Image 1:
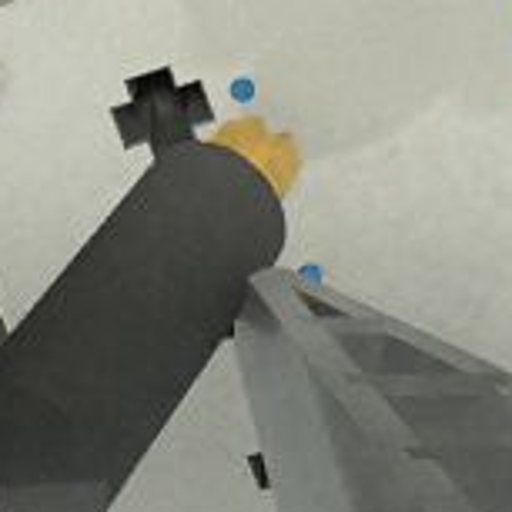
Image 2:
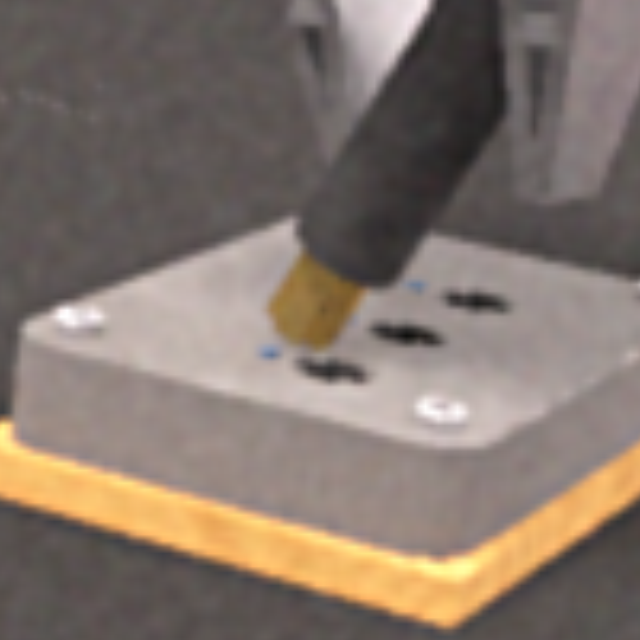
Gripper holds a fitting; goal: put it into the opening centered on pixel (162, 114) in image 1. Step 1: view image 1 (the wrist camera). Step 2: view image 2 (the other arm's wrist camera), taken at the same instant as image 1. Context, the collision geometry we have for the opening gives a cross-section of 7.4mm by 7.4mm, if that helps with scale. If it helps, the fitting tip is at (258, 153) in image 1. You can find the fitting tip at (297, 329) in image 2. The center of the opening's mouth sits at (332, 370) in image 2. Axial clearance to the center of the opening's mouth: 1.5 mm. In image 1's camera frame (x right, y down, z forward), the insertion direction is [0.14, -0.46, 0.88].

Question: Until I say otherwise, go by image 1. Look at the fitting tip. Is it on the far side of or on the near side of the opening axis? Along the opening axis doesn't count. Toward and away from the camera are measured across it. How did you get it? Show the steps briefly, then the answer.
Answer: Image 1: leading end at (258, 153), opening at (162, 114)
Image 2: leading end at (297, 329), opening at (332, 370)
Let g be the gap along the axis, d the offset away from image 1's camera, and s the offset to the right in image 1
s ≈ 7.7 mm
In image 1 it looks 2.9 mm out along the axis: 0.39 g + 0.92 d - 0.06 s = 2.9
In image 2 it looks 3.4 mm out along the axis: 0.96 g + 0.21 d + 0.17 s = 3.4
Solving: g = 1.5 mm, d = 3.0 mm
Final answer: far side
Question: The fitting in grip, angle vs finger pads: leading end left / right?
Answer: right
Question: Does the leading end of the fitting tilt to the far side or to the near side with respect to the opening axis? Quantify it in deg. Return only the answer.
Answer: near side, 7°
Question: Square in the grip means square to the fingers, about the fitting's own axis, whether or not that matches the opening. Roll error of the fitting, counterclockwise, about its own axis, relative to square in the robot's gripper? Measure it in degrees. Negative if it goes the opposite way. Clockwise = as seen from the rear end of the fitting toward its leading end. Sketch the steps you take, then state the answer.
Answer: Across its leading end, its midline runs from (243, 115) to (273, 189)
Square in the fingers, that would run from (264, 117) to (253, 188)
So it's rolled about 29° counterclockwise
Final answer: 29
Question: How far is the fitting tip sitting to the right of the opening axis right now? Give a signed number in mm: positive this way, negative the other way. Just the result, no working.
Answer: 7.7
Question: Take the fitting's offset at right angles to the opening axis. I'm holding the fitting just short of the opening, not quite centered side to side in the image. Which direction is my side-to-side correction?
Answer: Leftward.
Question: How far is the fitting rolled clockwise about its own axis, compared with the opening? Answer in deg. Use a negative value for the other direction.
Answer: -2
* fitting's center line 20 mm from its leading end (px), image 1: (158, 286)
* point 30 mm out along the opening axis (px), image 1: (155, 288)
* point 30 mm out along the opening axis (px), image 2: (387, 47)
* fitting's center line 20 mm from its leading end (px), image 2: (407, 157)
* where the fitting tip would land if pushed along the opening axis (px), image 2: (295, 344)
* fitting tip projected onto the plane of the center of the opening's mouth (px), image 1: (258, 145)
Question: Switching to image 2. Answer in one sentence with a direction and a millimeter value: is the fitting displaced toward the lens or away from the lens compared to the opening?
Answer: It is displaced 7.2 mm away from the lens.
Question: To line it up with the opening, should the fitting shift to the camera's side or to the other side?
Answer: the camera's side
